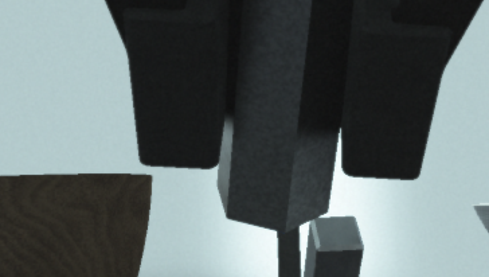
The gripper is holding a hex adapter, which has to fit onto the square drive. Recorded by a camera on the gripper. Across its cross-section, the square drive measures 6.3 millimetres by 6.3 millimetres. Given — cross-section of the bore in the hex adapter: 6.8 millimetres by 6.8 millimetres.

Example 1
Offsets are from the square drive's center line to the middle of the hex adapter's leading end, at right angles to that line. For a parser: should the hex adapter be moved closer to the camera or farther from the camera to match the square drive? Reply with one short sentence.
It should be moved farther from the camera.
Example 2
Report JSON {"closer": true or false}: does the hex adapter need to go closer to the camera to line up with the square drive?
{"closer": false}
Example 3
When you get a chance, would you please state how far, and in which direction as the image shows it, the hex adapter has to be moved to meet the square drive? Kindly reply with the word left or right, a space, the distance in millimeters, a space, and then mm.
right 8.7 mm
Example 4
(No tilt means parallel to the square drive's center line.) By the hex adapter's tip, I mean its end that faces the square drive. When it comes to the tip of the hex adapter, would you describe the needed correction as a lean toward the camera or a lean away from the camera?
Away
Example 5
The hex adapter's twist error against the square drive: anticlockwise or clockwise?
The twist error is anticlockwise.
